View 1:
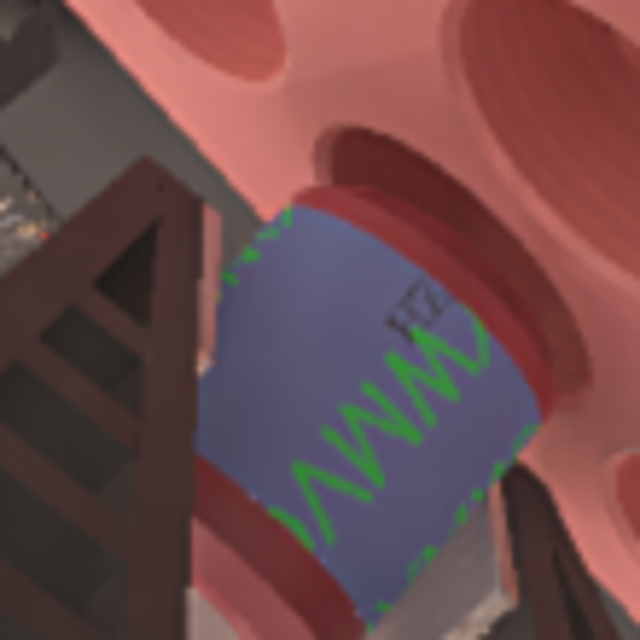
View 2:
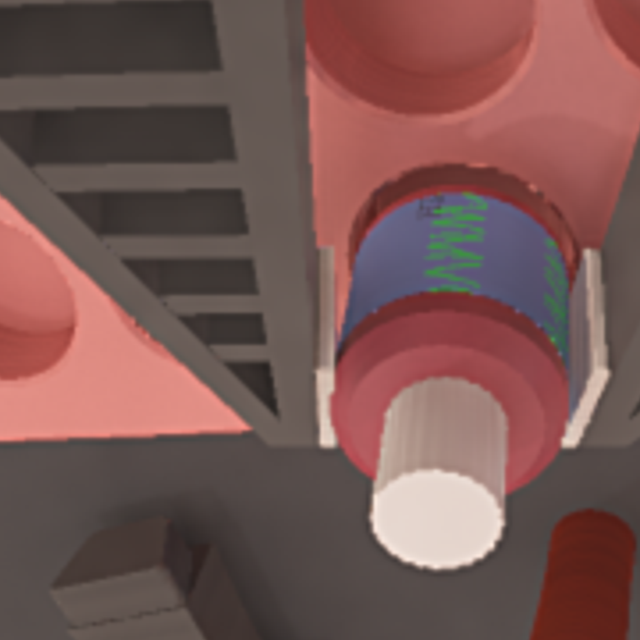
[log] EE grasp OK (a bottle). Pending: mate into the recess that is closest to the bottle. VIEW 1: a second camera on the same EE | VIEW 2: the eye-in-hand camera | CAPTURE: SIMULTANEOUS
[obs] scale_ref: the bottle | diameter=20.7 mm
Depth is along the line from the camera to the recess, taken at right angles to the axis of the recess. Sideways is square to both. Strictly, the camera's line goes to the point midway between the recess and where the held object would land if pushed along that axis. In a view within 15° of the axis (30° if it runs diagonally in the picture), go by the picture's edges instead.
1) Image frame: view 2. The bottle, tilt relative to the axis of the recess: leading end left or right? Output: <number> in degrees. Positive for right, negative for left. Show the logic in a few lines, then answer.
Leading end at [462, 266]
30 mm back along its center line: [442, 461]
If it were straight, that would be at [406, 455]
The difference has a component of 36.5 px right
At about 12.16 px/mm, that's 36.5 / 12.16 = 3.0 mm
Its tail end leans asin(3.0 / 30) = 6° that way, so its leading end points left
=> -6
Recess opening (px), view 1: [448, 272]
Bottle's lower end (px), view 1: [441, 282]
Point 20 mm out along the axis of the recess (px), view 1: [218, 487]
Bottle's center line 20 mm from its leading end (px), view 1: [231, 523]
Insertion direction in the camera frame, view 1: [0.70, -0.57, 0.43]
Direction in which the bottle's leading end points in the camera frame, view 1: [0.64, -0.65, 0.41]
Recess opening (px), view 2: [463, 266]
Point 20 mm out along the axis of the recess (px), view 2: [428, 383]
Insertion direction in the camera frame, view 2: [0.21, -0.62, 0.76]
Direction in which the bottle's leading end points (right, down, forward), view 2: [0.11, -0.64, 0.76]
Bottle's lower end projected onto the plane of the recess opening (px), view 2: [464, 261]
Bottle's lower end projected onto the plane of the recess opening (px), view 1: [452, 271]
